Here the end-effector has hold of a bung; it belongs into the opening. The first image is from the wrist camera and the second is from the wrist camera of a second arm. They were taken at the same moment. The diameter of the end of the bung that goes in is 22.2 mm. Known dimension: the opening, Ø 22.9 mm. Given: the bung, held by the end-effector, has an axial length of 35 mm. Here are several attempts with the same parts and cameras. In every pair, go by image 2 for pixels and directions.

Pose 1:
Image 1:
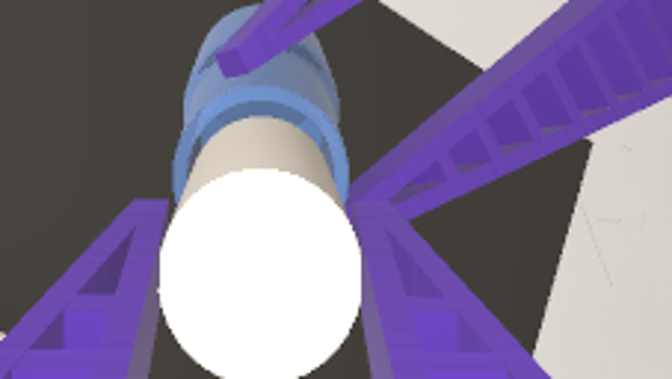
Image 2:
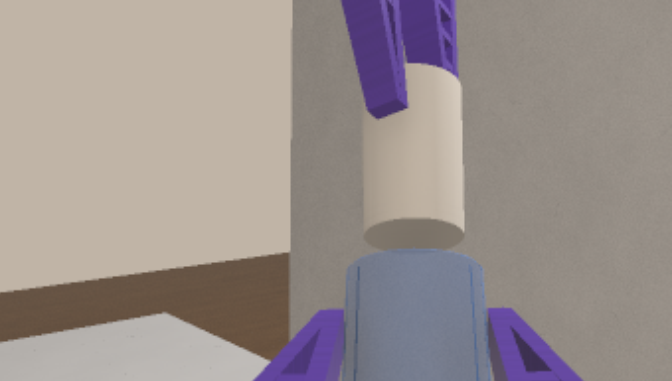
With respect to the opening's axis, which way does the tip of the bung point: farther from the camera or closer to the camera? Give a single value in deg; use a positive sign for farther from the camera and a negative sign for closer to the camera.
0
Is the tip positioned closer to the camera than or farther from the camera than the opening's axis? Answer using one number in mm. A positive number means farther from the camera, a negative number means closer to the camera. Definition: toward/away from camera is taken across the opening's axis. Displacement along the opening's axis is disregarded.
0.0
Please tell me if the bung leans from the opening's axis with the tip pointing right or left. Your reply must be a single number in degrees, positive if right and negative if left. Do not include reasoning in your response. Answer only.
0

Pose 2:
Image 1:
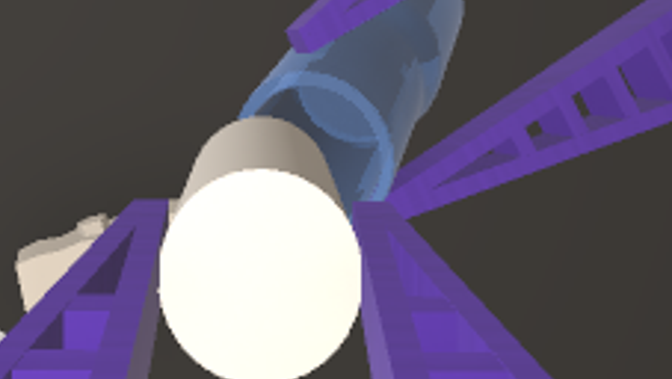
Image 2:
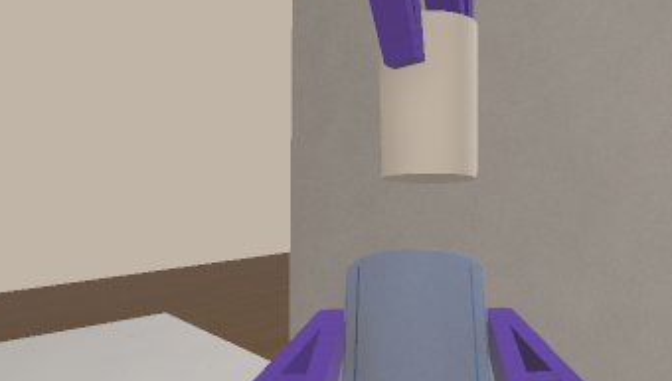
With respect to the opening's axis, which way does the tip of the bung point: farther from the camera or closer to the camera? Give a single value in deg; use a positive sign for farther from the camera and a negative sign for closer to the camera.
18
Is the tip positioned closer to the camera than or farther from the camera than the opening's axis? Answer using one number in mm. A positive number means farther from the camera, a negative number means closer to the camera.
1.4
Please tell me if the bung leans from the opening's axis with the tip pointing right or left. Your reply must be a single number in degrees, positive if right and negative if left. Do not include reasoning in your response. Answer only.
-1

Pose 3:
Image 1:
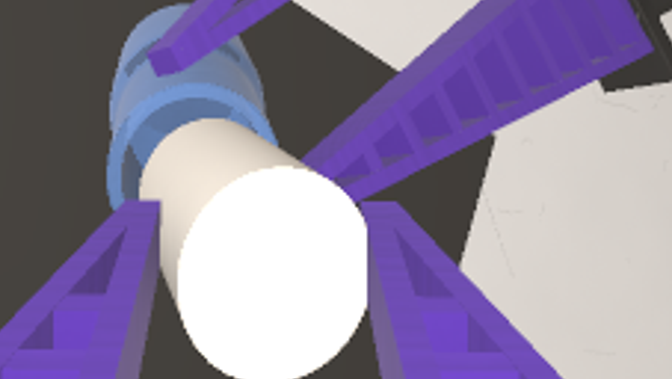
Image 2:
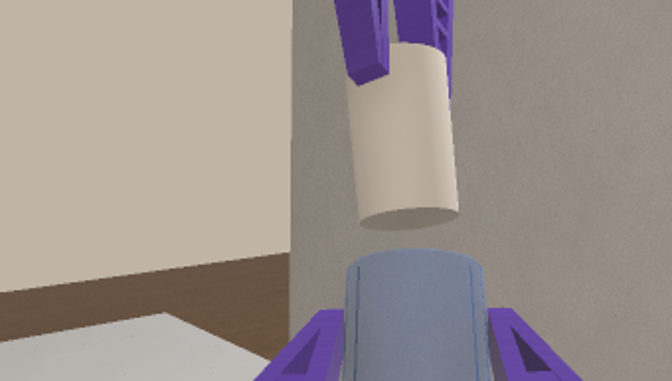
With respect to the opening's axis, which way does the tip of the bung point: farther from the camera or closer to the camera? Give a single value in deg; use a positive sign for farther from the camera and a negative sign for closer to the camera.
9
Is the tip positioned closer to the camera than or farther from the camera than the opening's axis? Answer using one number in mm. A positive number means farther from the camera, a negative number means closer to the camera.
-1.6
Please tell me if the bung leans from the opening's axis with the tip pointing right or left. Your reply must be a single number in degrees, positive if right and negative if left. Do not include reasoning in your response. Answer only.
5

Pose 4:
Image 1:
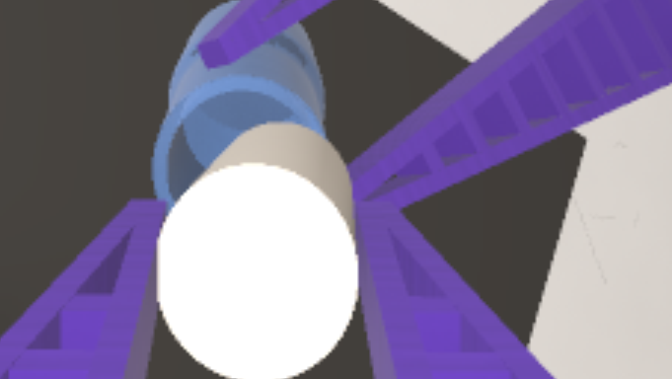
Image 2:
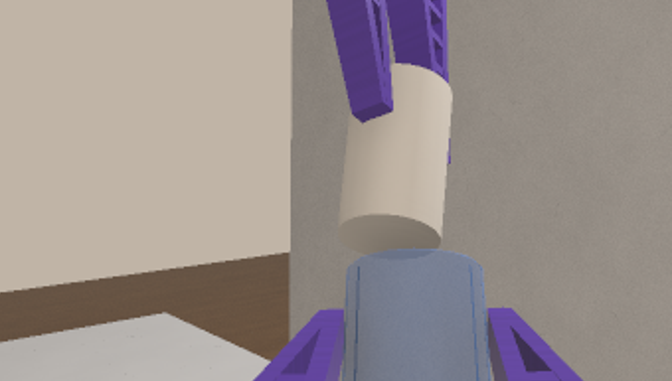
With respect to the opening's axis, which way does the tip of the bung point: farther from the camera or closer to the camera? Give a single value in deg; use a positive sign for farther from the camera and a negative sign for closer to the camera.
-4
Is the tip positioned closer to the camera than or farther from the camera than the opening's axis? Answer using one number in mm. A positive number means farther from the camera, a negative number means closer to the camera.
-4.1
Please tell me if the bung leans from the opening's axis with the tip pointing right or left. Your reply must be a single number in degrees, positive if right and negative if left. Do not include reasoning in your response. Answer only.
-5

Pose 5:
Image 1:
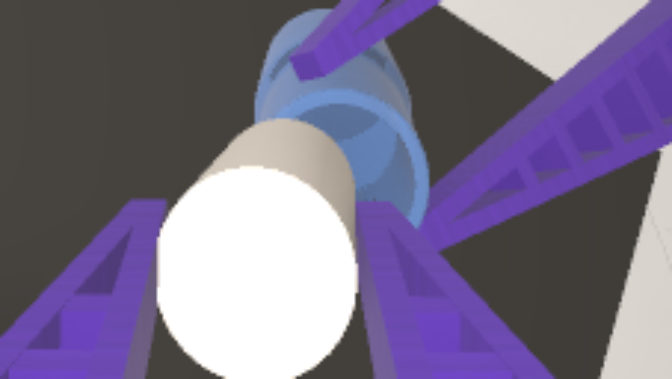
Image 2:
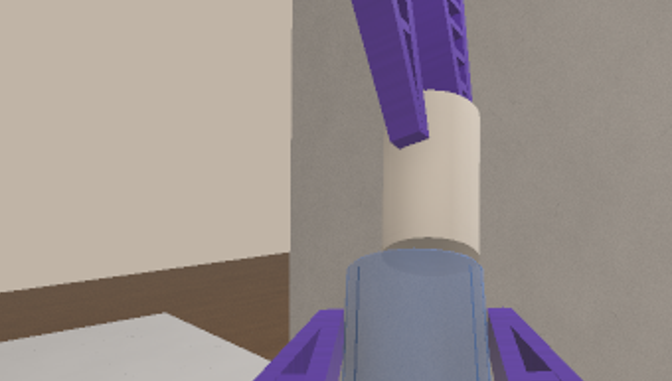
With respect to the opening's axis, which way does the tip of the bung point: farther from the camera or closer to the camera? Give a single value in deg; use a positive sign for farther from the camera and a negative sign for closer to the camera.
-4
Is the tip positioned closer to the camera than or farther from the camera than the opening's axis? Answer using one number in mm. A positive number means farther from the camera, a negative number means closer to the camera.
7.5
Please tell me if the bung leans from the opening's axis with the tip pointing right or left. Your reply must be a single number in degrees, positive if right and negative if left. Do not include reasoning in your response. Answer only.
-2

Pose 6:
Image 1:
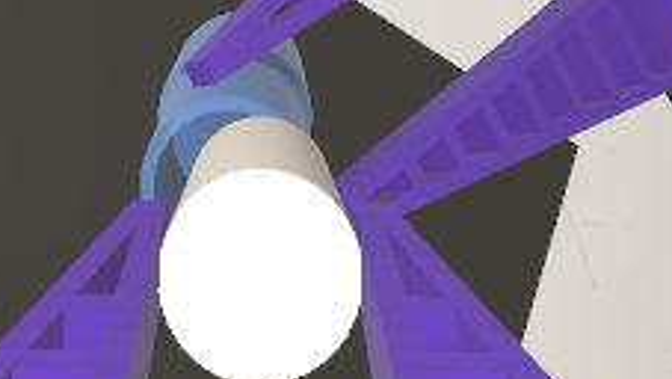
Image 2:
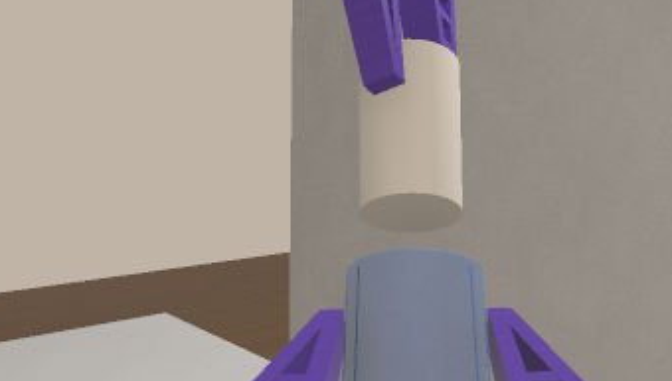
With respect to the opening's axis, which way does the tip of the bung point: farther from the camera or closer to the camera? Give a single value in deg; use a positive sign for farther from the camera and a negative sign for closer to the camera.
0
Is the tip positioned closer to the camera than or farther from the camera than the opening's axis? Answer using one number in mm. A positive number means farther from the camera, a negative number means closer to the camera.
-5.7
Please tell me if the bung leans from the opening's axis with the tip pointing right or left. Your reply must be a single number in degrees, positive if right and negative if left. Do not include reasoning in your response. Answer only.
0
